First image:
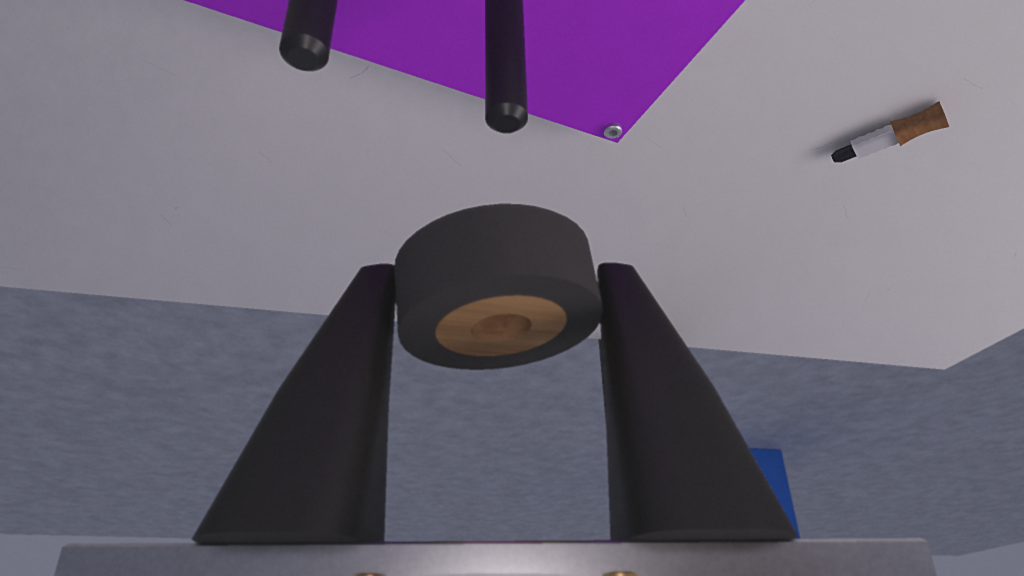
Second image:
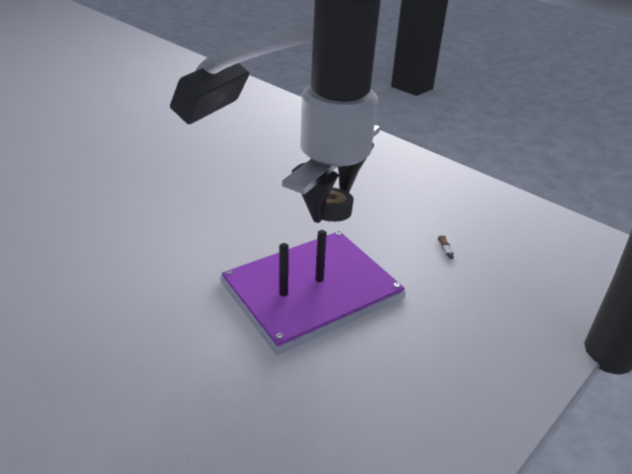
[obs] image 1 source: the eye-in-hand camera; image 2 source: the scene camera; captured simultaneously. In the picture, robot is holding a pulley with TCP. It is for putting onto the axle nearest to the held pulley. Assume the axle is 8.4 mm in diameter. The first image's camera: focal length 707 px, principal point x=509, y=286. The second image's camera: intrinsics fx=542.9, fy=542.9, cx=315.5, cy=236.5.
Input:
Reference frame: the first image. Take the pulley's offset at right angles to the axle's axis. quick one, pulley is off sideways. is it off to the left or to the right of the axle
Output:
to the left
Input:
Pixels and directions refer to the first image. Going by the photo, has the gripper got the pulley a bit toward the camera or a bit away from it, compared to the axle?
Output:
A bit away from the camera, 8.6 mm.
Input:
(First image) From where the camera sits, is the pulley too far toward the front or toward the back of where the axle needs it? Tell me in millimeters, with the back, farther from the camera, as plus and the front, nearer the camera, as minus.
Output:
+8.6 mm
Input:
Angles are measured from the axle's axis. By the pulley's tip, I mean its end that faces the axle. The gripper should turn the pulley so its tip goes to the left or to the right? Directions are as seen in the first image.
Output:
So the tip goes to the right.
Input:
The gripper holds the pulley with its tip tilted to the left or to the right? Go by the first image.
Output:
The tip is tilted to the left.
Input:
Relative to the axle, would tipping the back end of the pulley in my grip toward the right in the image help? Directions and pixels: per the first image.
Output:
No
